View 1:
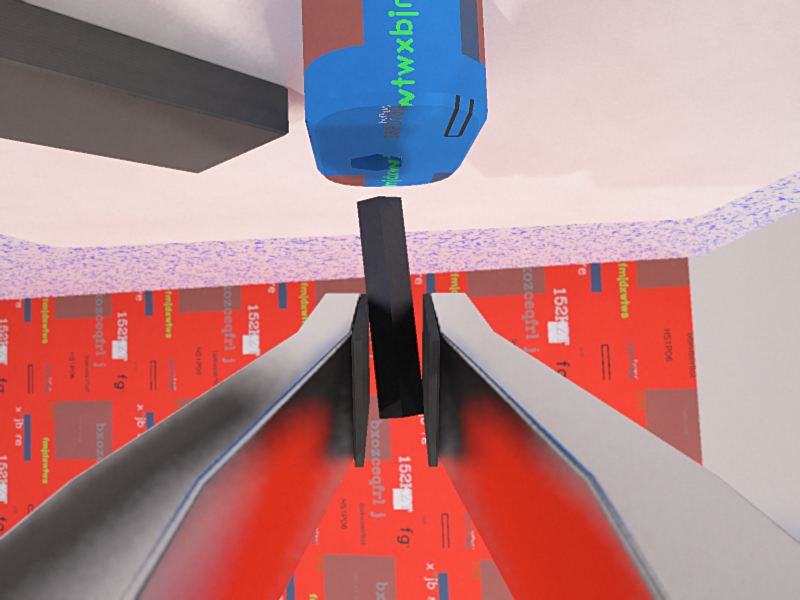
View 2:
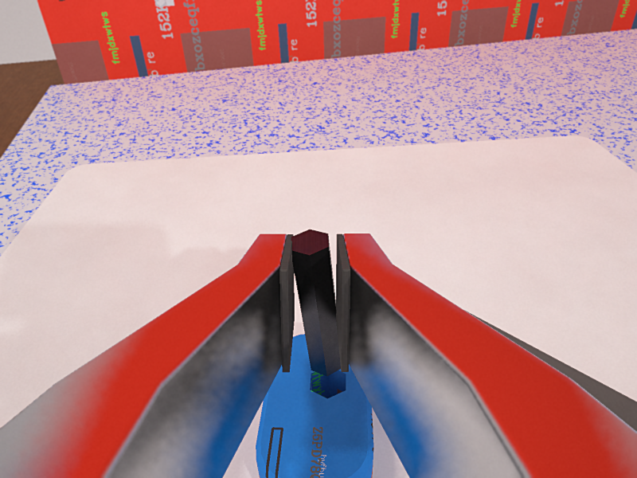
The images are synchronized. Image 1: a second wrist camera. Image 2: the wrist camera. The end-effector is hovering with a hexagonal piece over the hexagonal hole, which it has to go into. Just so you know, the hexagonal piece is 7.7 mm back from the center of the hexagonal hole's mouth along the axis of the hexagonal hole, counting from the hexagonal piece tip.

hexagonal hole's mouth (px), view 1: (376, 162)
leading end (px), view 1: (379, 202)
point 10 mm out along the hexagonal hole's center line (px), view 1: (378, 213)
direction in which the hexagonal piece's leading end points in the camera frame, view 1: [-0.11, -0.99, 0.08]
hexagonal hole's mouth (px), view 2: (328, 381)
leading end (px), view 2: (326, 361)
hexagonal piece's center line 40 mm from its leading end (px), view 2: (310, 246)
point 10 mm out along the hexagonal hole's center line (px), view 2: (327, 357)
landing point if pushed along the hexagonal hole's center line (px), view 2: (327, 380)
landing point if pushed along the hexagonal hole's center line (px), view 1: (377, 163)
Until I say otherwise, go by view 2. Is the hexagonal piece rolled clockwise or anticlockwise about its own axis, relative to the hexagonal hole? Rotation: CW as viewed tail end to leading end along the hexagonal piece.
anticlockwise
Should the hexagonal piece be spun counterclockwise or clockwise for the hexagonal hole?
Clockwise
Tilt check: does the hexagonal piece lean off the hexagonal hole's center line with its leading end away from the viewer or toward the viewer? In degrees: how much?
away, 1.1°
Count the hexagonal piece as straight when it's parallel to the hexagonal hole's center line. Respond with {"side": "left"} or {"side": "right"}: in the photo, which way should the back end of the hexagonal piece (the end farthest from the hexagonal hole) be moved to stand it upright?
{"side": "right"}
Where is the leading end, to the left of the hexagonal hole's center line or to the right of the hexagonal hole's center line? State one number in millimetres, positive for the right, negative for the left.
-0.2
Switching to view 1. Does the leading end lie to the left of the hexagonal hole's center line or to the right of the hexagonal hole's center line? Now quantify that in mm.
right, 0.2 mm
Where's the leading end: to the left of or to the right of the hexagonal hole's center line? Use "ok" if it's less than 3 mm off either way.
ok
